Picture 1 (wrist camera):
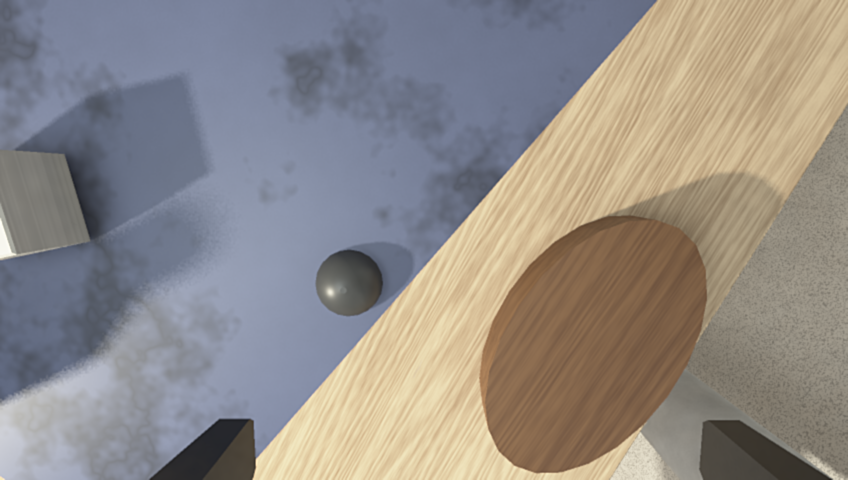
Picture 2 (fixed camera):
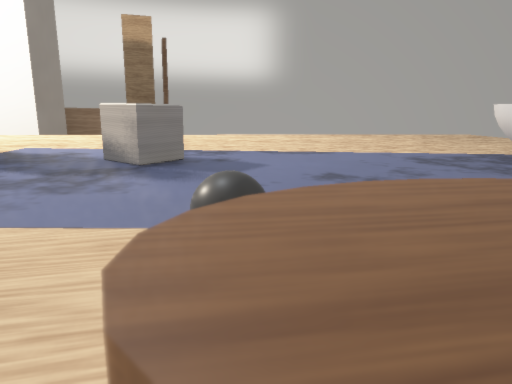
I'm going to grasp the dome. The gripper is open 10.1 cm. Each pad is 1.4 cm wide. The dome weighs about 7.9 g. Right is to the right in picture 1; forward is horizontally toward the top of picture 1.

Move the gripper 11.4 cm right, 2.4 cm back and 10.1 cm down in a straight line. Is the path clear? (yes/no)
yes
